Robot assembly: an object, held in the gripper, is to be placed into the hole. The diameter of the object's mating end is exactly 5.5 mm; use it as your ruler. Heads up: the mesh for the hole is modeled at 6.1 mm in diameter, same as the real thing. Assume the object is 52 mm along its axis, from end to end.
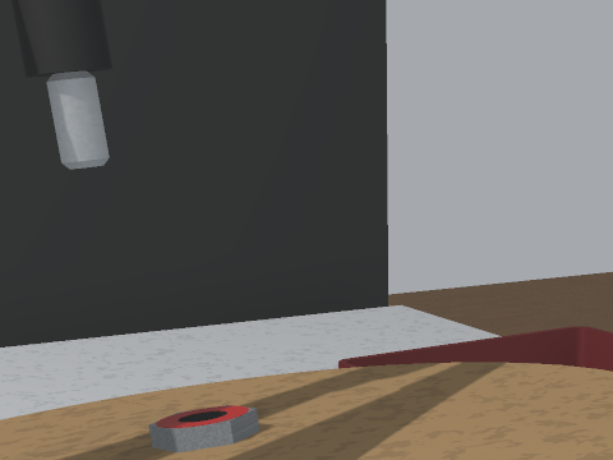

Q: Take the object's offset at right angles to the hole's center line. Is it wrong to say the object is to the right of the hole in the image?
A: Yes

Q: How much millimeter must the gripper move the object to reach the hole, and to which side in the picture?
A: 8 mm to the right
